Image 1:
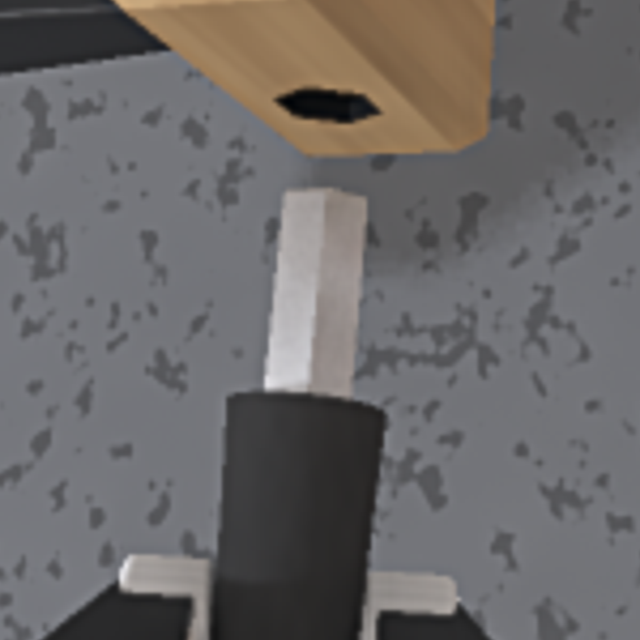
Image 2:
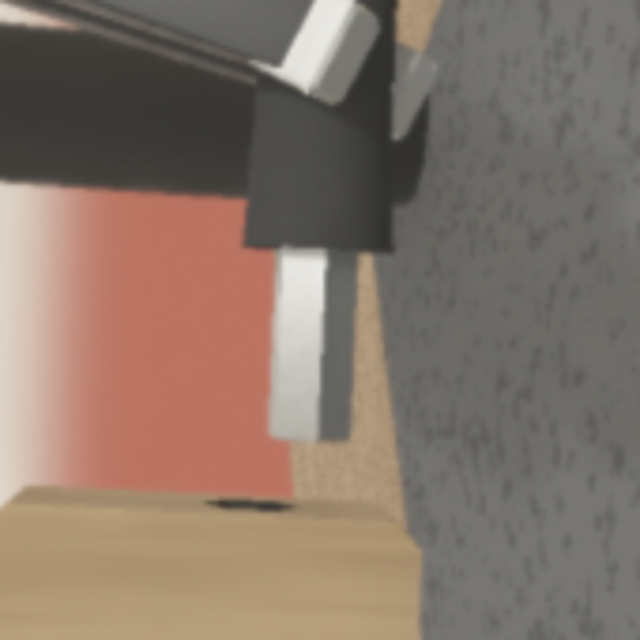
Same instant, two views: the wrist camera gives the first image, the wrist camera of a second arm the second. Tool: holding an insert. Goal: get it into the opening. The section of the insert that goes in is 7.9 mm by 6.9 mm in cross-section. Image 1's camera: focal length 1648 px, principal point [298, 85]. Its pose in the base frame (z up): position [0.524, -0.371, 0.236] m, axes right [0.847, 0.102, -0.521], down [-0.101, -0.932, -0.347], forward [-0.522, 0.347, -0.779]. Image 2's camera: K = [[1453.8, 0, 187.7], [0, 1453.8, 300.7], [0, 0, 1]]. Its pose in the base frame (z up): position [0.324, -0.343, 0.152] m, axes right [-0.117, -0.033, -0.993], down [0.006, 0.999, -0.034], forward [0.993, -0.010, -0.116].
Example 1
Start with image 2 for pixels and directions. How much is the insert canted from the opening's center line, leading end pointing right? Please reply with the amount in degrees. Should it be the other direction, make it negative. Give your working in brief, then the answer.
Leading end at [309, 438]
30 mm back along its center line: [323, 109]
If it were straight, that would be at [323, 109]
The difference has a component of 0.0 px left
At about 11.01 px/mm, that's 0.0 / 11.01 = 0.0 mm
Its tail end leans asin(0.0 / 30) = 0° that way
Final answer: 0
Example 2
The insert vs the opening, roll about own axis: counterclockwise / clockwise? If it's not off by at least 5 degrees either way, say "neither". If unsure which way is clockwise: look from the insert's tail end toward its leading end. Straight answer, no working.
Clockwise
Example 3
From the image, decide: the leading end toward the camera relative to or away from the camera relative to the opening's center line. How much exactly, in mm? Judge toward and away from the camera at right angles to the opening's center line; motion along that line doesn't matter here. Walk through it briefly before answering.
Image 2: leading end at [309, 438], opening at [250, 505]
Image 1: leading end at [326, 200], opening at [327, 106]
Let g be the gap along the axis, d the offset away from image 2's camera, and s the offset to the right in image 2
s ≈ 5.1 mm
In image 2 it looks 6.2 mm out along the axis: 0.99 g + 0.13 d = 6.2
In image 1 it looks 0.6 mm across the axis (right is positive): 0.93 d + 0.37 s = 0.6
Solving: g = 6.4 mm, d = -1.4 mm
Final answer: Toward, 1.4 mm
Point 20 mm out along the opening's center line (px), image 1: [304, 349]
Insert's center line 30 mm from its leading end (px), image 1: [291, 573]
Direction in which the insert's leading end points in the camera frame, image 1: [0.10, -0.94, 0.34]
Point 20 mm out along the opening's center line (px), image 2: [260, 288]
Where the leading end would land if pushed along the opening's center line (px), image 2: [305, 510]
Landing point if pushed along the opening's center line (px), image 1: [332, 126]
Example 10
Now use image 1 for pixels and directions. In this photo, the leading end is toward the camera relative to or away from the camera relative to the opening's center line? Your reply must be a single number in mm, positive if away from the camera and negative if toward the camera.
5.2
